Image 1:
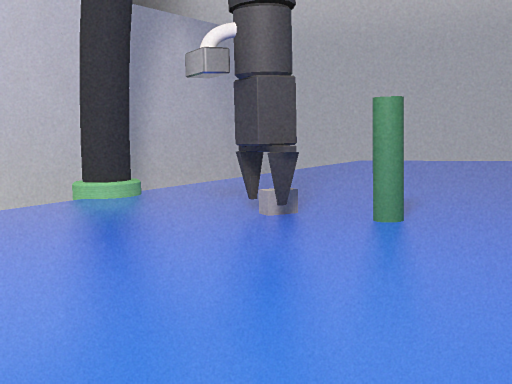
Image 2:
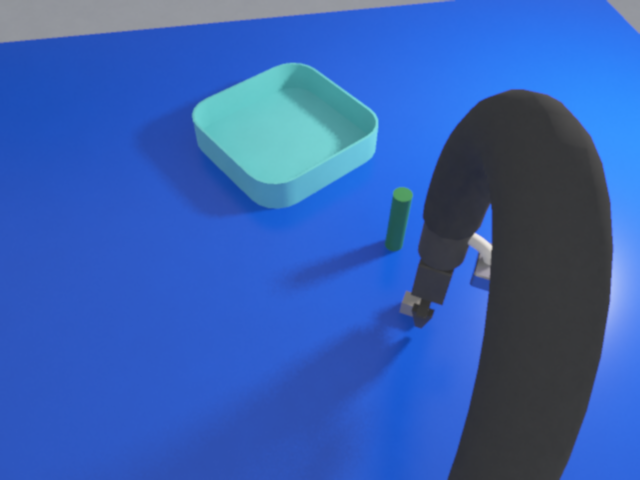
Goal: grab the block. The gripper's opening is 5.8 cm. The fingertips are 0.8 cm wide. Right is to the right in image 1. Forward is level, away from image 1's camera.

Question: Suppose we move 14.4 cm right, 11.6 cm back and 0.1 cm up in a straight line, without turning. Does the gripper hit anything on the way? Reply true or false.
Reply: true
